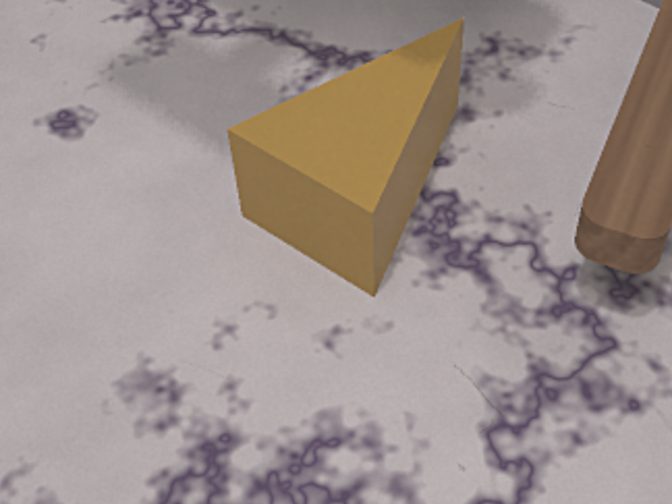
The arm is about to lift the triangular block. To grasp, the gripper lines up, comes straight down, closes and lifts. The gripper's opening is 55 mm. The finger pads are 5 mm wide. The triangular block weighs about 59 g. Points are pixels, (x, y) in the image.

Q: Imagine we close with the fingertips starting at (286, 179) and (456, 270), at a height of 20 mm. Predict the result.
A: A finger hits the triangular block on the way in.
